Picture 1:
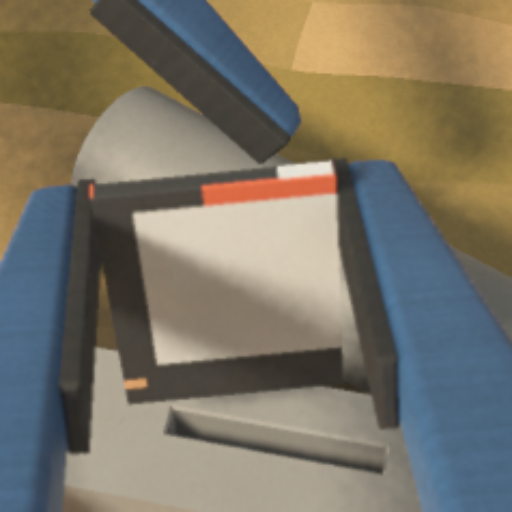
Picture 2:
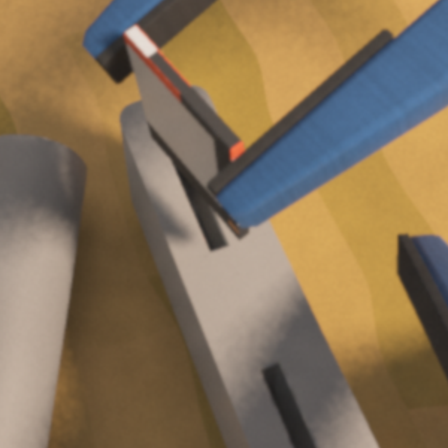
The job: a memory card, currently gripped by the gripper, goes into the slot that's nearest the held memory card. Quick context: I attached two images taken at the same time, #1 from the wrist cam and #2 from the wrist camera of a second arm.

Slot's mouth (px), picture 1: (275, 439)
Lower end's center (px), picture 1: (235, 387)
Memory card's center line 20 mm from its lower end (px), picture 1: (221, 263)
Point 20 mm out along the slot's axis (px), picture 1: (271, 338)
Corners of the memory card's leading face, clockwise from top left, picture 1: (128, 390), (341, 369), (343, 385), (128, 406)
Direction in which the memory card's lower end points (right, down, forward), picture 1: [0.09, 0.82, 0.56]
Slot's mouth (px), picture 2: (191, 186)
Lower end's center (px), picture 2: (198, 184)
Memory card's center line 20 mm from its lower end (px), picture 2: (188, 127)
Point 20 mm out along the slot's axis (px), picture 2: (190, 125)
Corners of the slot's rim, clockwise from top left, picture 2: (159, 133), (175, 128), (227, 244), (209, 251)
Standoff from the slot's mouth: 8.7 mm
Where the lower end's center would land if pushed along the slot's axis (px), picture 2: (199, 208)
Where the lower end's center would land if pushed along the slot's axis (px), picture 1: (238, 429)

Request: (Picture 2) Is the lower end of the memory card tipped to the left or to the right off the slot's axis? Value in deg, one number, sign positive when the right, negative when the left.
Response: 4

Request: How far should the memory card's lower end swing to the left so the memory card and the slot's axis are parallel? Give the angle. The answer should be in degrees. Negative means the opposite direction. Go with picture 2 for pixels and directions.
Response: 4

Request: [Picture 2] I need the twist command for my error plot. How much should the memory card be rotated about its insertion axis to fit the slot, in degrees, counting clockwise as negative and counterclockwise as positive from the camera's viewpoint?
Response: -16°

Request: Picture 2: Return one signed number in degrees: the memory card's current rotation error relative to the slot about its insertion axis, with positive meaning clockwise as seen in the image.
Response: -16

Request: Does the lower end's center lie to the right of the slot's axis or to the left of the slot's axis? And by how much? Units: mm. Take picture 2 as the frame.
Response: Right, 1.2 mm

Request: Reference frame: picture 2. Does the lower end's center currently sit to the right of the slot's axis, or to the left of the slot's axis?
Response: Right

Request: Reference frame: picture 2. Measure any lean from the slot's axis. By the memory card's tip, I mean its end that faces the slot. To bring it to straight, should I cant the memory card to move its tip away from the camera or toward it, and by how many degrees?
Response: Tip toward the camera, 4°

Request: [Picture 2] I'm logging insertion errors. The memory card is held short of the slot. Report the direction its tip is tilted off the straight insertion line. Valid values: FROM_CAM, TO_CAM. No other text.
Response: FROM_CAM

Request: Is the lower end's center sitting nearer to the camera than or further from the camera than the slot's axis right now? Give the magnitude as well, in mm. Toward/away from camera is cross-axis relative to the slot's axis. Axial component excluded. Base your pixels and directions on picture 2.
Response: Nearer, 4.3 mm
